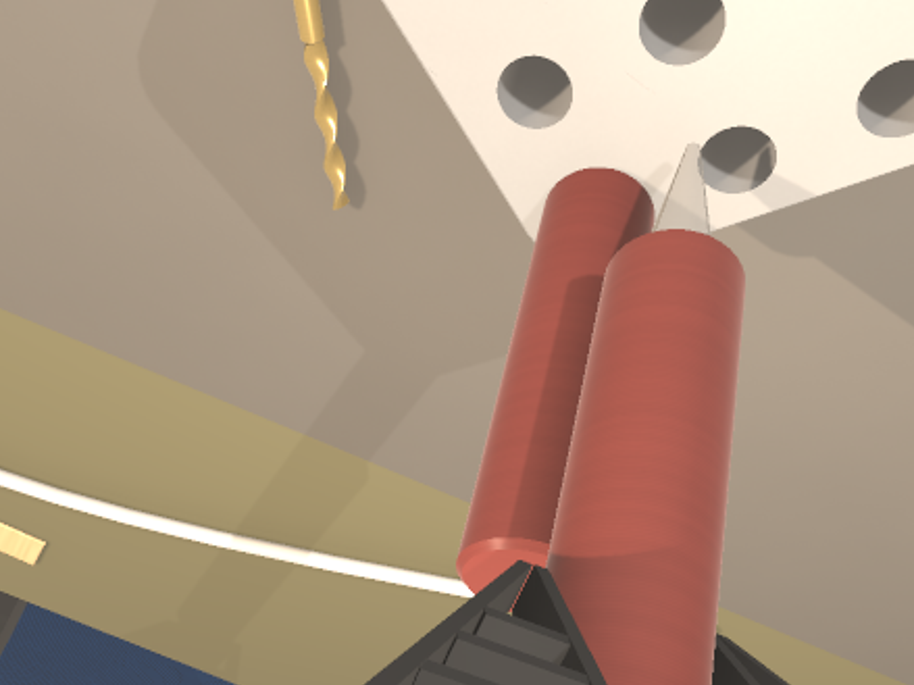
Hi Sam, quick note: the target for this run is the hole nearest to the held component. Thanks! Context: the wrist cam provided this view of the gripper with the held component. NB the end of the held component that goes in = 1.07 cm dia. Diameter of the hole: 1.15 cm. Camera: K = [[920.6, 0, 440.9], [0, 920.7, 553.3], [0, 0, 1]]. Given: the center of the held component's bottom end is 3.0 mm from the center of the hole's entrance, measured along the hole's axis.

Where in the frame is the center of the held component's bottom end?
(693, 149)
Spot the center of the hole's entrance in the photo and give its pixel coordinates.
(736, 161)
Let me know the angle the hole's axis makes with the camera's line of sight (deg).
35°
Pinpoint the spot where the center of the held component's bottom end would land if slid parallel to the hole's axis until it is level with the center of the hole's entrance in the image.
(694, 136)
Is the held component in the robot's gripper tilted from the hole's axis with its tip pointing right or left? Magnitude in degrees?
Right, 1°
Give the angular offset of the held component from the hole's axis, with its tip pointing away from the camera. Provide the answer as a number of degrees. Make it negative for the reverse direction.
0
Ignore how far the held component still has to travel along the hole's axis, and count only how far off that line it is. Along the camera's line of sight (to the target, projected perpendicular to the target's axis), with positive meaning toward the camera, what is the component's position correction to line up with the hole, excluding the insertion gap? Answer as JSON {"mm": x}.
{"mm": -4.1}
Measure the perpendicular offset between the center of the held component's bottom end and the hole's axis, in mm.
7.7 mm
